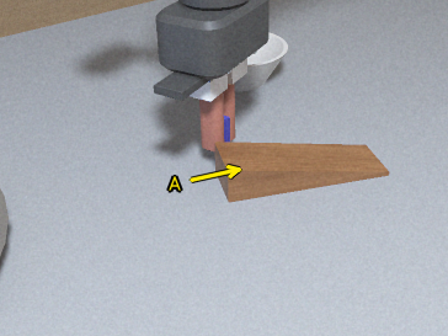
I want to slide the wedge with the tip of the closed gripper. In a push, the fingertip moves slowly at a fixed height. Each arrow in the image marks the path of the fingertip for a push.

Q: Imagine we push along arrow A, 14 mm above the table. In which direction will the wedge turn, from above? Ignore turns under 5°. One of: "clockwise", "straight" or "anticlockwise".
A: straight
